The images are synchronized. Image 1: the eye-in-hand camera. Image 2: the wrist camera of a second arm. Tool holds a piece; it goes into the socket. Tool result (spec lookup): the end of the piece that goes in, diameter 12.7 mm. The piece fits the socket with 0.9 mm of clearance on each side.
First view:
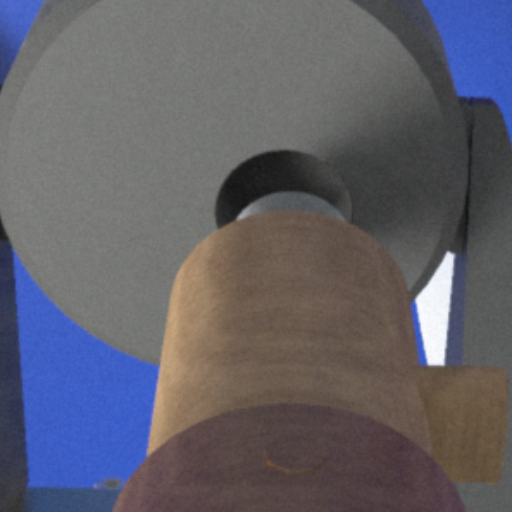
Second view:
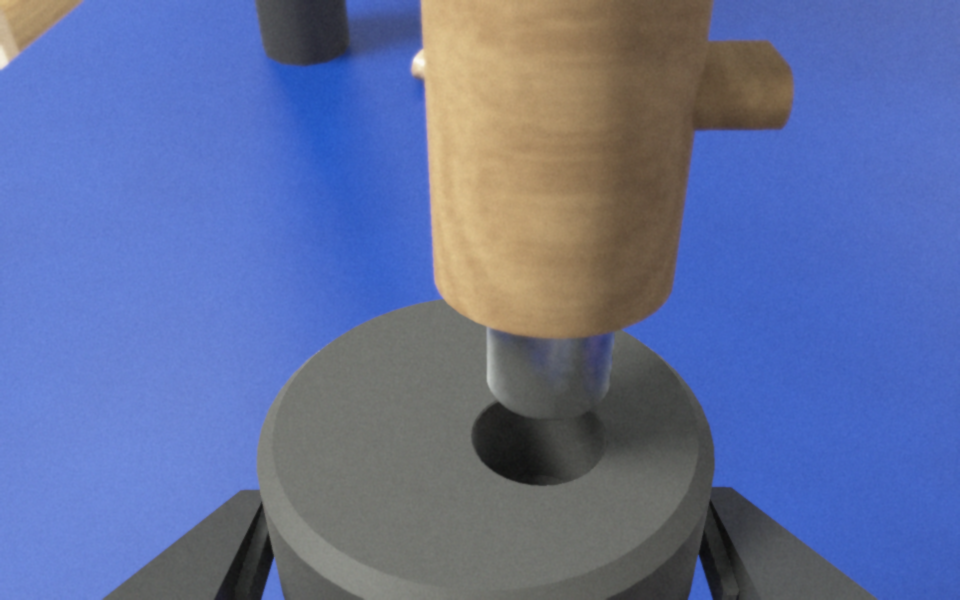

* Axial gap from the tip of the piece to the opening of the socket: 7.6 mm
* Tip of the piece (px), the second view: (547, 380)
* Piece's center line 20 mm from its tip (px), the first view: (290, 346)
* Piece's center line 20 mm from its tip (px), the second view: (555, 211)
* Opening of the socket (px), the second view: (539, 435)
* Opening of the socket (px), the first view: (284, 213)
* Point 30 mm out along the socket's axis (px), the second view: (549, 188)
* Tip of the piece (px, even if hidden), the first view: (290, 245)
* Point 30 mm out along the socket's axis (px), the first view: (282, 359)
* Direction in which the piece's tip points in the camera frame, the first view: [0.00, -0.45, 0.89]
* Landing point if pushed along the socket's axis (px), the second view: (545, 434)
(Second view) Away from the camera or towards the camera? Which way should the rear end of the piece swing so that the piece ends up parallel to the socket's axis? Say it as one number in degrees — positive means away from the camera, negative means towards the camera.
0
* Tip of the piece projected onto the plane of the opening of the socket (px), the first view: (290, 212)
